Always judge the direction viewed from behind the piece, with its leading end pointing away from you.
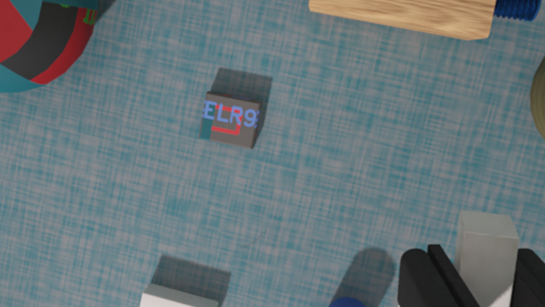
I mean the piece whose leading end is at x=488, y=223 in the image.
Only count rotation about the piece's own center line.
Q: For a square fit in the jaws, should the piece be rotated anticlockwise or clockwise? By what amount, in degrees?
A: Clockwise, 14.7 deg
